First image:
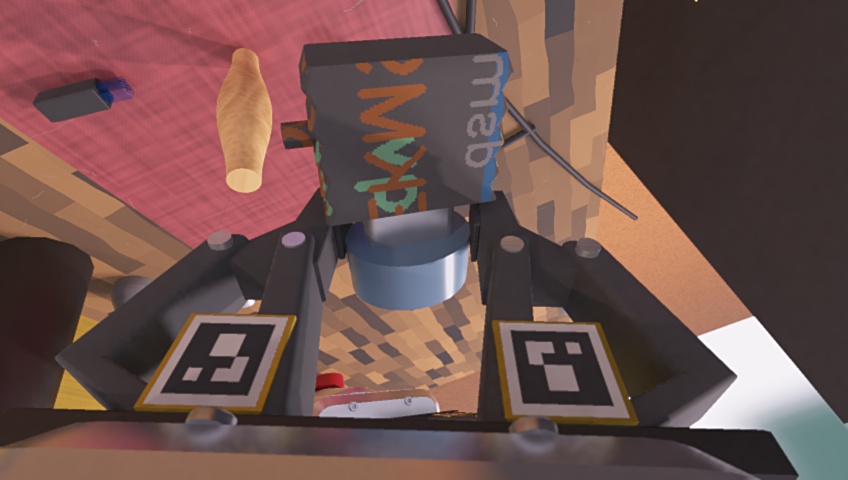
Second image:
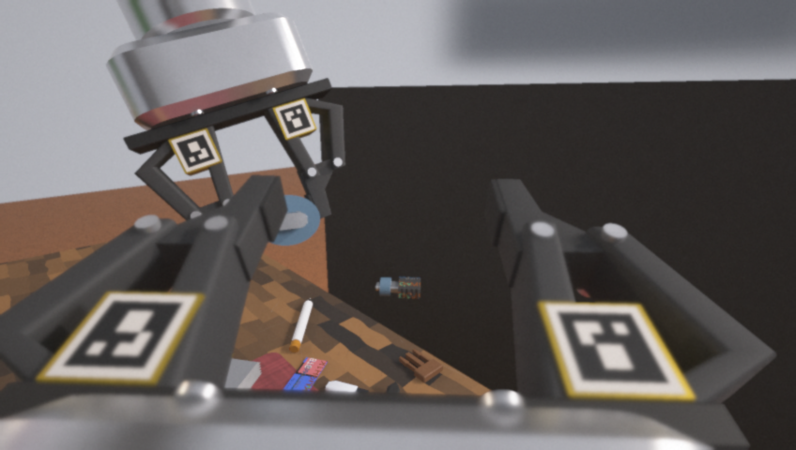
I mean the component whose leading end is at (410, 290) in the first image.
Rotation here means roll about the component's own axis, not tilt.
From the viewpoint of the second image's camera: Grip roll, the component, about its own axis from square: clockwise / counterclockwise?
Clockwise
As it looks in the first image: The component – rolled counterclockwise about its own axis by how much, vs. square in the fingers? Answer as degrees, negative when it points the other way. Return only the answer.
+17
